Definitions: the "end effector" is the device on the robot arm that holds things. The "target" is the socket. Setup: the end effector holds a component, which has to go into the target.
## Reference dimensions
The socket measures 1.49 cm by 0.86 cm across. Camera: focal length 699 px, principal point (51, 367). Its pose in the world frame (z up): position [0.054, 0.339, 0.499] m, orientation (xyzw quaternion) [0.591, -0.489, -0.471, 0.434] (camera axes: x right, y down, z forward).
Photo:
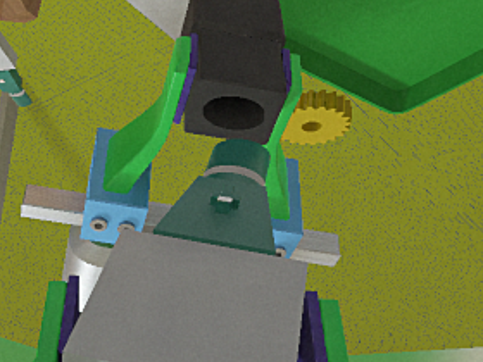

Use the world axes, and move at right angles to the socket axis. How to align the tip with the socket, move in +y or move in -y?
+y

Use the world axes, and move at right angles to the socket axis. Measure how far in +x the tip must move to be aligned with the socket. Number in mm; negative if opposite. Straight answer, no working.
3

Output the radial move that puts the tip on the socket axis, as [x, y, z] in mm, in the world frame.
[3.3, 2.7, -1.8]

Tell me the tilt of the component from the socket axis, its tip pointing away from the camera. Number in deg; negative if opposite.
12

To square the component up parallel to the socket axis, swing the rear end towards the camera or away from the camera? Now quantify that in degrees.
Away, 12 deg

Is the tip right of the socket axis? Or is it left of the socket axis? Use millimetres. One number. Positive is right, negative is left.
1

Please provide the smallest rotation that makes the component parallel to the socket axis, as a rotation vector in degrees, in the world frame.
[11, -8, -6]

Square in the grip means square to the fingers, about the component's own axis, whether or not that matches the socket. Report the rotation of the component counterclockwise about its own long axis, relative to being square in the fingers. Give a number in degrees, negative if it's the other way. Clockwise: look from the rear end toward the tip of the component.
-1

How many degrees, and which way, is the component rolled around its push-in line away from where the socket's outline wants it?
8° counterclockwise.

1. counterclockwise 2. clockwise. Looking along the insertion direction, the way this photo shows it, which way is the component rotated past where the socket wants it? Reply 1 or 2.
1

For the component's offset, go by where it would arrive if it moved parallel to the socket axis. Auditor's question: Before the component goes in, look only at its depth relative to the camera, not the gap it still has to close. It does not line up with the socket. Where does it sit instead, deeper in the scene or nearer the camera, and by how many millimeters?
Deeper in the scene, 4 mm

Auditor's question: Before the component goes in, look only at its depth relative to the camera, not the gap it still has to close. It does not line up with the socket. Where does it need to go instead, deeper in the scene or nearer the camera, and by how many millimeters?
Nearer the camera, 4 mm
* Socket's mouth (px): (234, 113)
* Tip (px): (241, 153)
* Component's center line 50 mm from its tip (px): (206, 271)
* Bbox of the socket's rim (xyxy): [202, 96, 265, 130]
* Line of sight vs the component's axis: 25 deg
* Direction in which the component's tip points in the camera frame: [0.32, -0.64, 0.70]

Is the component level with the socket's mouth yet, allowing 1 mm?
No
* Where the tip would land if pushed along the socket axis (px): (239, 129)
